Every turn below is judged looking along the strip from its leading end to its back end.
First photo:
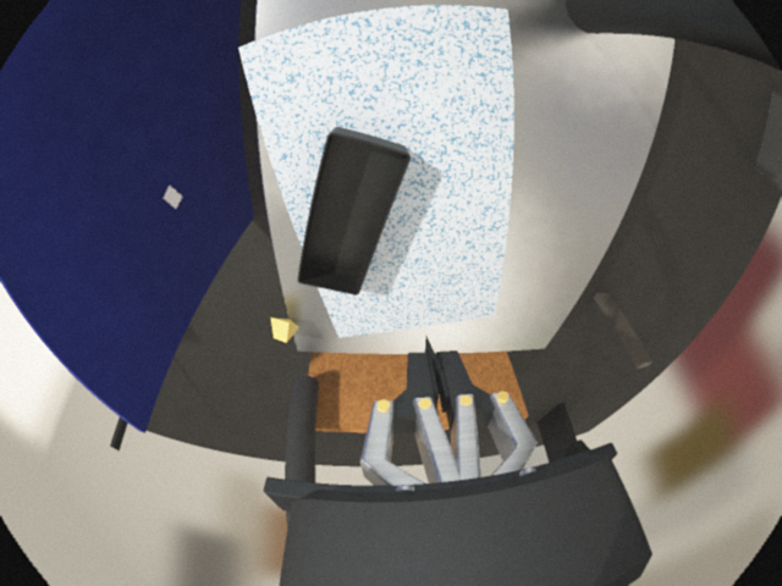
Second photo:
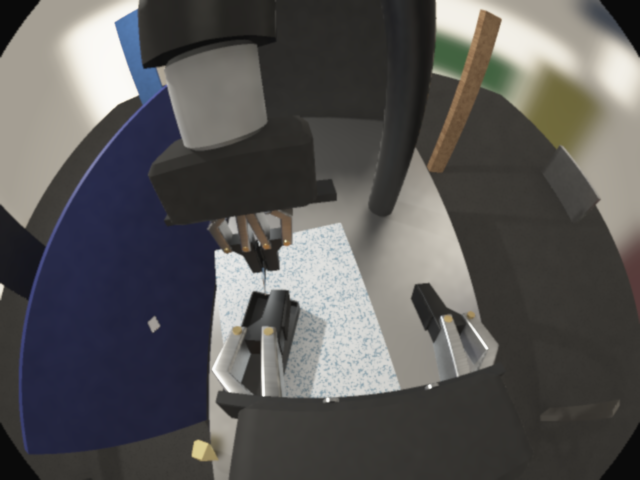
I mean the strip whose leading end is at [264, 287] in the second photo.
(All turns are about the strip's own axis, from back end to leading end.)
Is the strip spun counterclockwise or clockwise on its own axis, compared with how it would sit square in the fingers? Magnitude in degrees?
8.8° clockwise
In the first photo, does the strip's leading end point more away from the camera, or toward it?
away
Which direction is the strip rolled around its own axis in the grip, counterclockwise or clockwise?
clockwise
